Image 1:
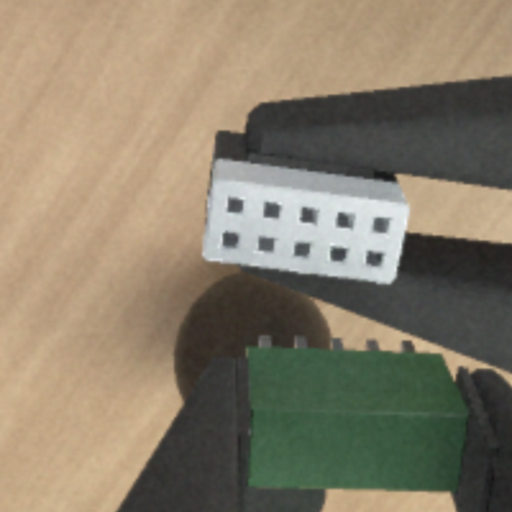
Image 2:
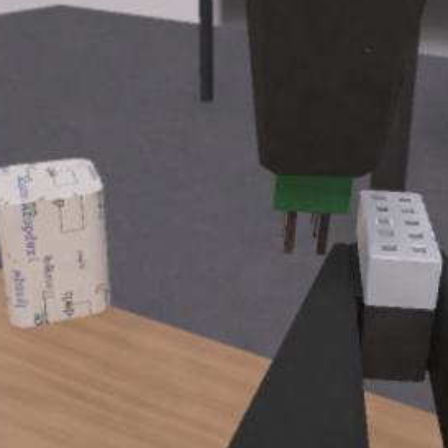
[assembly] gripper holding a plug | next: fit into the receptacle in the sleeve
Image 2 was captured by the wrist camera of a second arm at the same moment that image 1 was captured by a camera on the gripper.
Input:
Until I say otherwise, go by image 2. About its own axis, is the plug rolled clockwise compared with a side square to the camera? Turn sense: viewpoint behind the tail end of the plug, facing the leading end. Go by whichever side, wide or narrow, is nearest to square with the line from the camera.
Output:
no
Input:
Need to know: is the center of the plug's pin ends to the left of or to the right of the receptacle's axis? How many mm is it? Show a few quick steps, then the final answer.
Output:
Leading end at (299, 221), receptacle at (397, 221)
Gap along the axis ≈ 2.1 mm
Pushed straight in, it lands at (298, 232)
Its miss has a component of 97.2 px left
Scale that way ≈ 5.7 px/mm
Offset = 97.2 / 5.7 = 17.1 mm
Answer: left, 17.1 mm
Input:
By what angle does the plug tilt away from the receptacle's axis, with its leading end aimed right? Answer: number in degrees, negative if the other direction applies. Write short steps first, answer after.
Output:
Leading end at (299, 221)
10 mm back along its center line: (305, 167)
If it were straight, that would be at (303, 166)
The difference has a component of 2.4 px right
At about 6.07 px/mm, that's 2.4 / 6.07 = 0.4 mm
Its tail end leans asin(0.4 / 10) = 2° that way, so its leading end points left
Answer: -2
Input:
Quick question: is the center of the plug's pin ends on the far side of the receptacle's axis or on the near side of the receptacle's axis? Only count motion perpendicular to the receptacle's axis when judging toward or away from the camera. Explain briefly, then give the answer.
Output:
Image 2: leading end at (299, 221), receptacle at (397, 221)
Image 1: leading end at (333, 358), receptacle at (305, 233)
Let g be the gap along the axis, d the offset away from image 2's camera, and s the offset to the right in image 2
s ≈ -17.1 mm
In image 2 it looks -2.2 mm out along the axis: 0.9 g + 0.43 d + 0.03 s = -2.2
In image 1 it looks 1.2 mm across the axis (right is positive): -0.92 d + 0.39 s = 1.2
Solving: g = 2.2 mm, d = -8.6 mm
Answer: near side
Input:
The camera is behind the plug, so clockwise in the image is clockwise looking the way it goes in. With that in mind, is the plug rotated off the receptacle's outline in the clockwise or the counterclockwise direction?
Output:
It's rotated off in the counterclockwise direction.
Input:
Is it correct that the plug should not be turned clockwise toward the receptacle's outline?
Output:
No
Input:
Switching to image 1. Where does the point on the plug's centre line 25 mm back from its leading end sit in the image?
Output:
(355, 449)
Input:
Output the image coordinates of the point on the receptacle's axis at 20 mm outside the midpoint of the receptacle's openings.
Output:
(314, 294)
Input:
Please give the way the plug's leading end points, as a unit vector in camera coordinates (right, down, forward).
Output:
[-0.02, -0.38, 0.93]
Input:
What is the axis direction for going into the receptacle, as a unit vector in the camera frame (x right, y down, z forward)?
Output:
[0.01, -0.41, 0.91]
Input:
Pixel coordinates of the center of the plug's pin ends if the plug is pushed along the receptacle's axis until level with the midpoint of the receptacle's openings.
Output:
(332, 352)
